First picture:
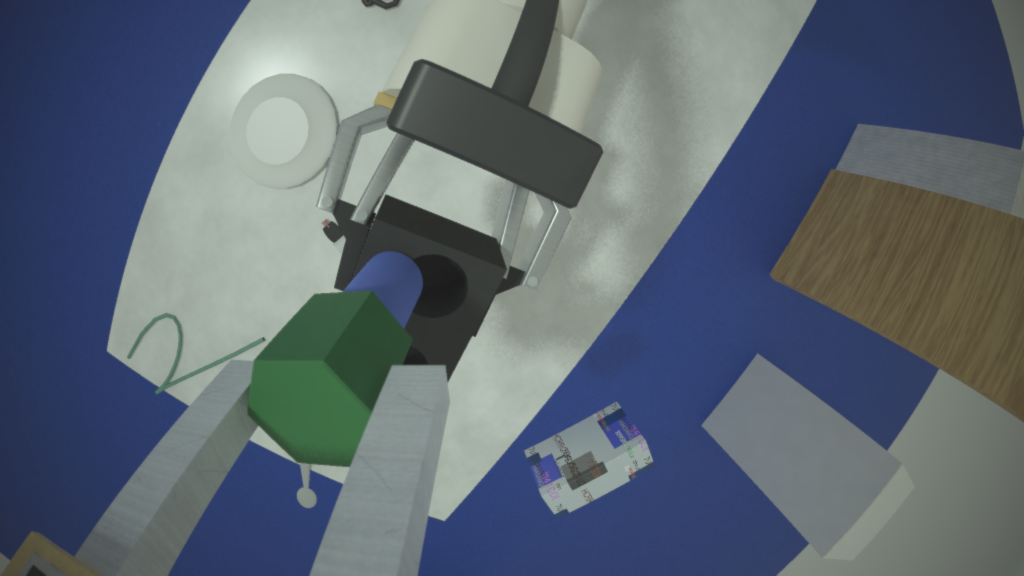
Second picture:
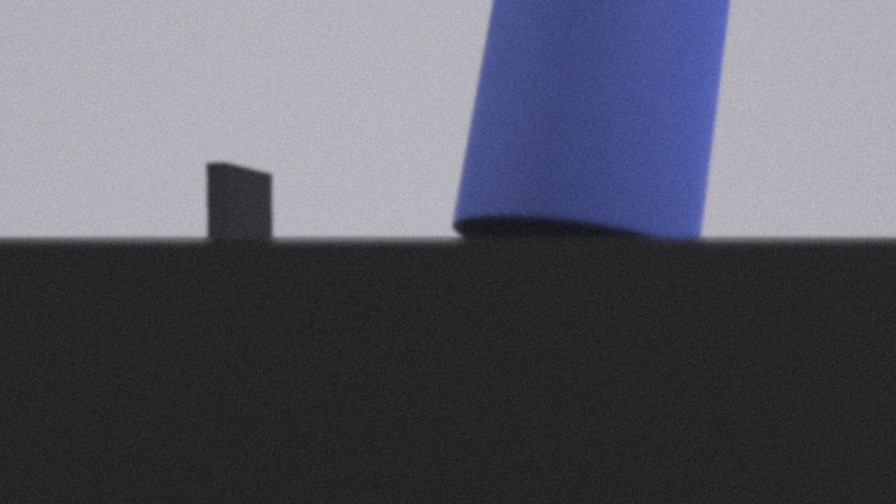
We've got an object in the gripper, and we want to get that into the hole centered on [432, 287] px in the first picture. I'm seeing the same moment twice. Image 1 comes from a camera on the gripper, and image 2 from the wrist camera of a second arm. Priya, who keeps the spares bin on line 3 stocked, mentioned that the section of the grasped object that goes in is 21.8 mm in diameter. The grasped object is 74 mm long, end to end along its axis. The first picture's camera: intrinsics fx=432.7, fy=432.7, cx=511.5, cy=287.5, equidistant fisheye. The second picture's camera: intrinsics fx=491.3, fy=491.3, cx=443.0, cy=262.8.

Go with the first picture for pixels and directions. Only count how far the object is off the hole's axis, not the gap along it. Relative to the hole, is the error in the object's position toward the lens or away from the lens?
Toward the lens

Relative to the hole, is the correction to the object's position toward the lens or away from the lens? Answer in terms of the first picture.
Away from the lens

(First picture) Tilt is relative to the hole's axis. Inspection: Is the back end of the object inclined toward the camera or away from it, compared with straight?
The back end is inclined 2° toward the camera.

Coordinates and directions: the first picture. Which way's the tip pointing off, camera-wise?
Away from the camera.

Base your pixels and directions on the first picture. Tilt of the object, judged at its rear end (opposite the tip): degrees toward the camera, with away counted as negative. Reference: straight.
2°

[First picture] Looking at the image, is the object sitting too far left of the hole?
Yes

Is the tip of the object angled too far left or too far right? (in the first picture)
Too far right

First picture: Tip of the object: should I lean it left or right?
Left.
